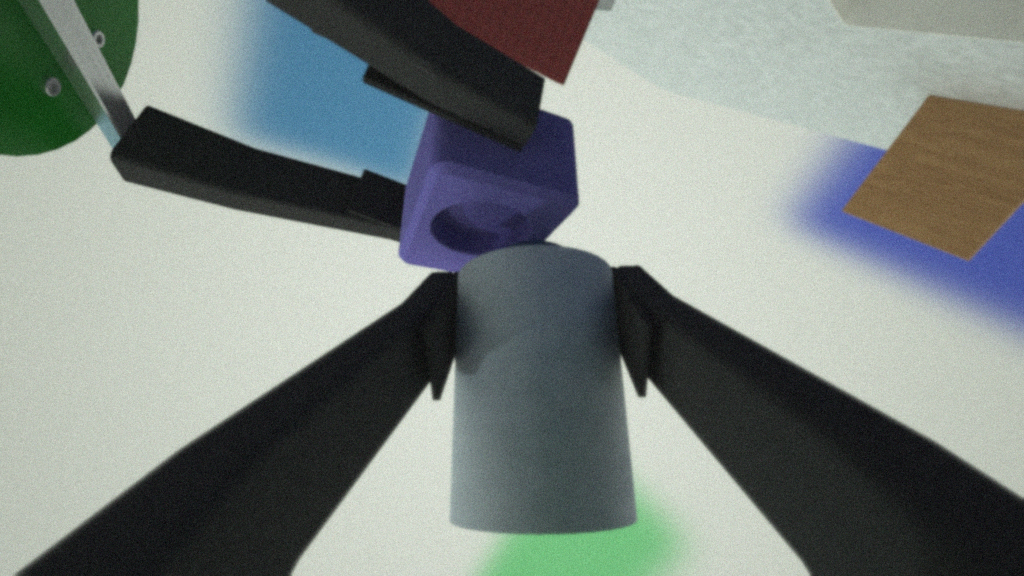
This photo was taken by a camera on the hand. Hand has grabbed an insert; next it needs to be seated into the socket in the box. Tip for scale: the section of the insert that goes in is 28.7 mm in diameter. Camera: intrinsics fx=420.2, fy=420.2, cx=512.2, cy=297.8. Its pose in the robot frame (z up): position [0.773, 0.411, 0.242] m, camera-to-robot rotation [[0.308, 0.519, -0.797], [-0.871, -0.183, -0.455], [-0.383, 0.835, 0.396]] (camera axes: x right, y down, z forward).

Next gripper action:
Swing the insert's back end 2° toward the viewer, pivoting on its tip. Move the insert 15 mm to the left and 6 mm toward the viewer. Then guide it straight in.

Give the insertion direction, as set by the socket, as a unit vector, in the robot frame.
[-0.79, 0.00, -0.62]

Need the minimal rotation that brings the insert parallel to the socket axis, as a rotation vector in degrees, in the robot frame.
[-1, 2, 1]
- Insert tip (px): (533, 256)
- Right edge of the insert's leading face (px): (567, 256)
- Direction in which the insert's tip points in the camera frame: [-0.01, -0.94, 0.34]
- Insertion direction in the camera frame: [0.00, -0.92, 0.38]
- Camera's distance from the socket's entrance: 12.5 cm
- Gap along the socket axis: 5 mm
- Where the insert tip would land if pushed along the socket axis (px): (533, 241)
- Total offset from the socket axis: 16 mm
